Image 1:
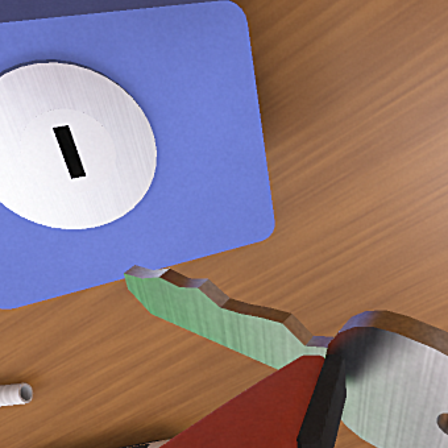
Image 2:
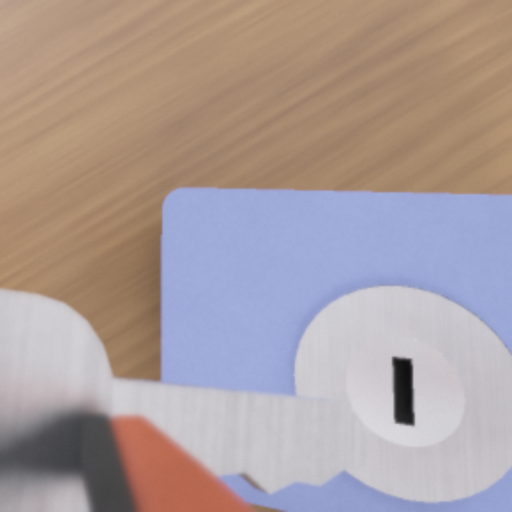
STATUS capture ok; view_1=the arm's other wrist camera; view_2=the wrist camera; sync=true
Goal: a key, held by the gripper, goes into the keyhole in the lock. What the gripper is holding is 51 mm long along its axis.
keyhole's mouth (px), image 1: [69, 152]
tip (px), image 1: [131, 276]
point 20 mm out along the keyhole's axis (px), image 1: [94, 200]
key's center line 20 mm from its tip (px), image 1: [261, 332]
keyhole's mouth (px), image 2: [403, 391]
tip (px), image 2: [359, 449]
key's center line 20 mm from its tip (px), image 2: [193, 436]
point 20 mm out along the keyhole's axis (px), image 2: [385, 417]
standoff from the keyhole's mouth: 41.9 mm
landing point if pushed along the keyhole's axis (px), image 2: [403, 384]
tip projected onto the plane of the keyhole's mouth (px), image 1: [71, 157]
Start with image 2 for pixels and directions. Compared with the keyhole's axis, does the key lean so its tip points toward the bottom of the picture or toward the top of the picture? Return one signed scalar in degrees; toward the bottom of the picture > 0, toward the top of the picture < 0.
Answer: 8
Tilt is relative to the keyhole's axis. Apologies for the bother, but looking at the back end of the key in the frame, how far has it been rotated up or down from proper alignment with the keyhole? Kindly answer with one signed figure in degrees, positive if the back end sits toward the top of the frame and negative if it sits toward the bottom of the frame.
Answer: +8°
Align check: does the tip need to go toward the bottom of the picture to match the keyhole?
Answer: yes
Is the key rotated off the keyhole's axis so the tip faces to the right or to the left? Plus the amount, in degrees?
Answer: 33° right
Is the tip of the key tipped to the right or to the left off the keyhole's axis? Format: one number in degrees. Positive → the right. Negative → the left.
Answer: 33
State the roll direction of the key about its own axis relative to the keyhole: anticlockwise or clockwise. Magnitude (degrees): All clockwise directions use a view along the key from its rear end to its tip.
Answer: 0°
